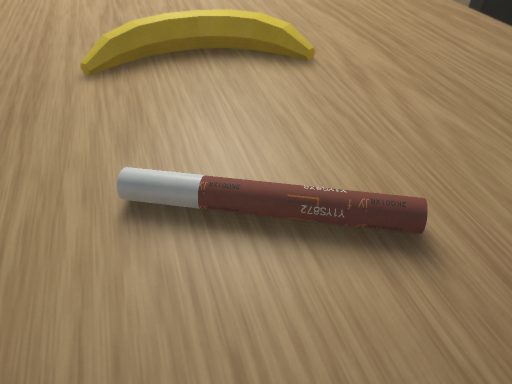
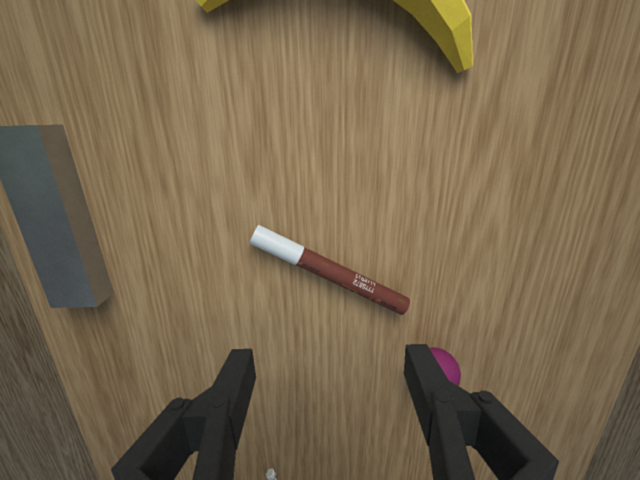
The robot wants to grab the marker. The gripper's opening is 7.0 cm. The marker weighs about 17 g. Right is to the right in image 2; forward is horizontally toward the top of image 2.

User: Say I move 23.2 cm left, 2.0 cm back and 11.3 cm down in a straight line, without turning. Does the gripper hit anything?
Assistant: Yes.
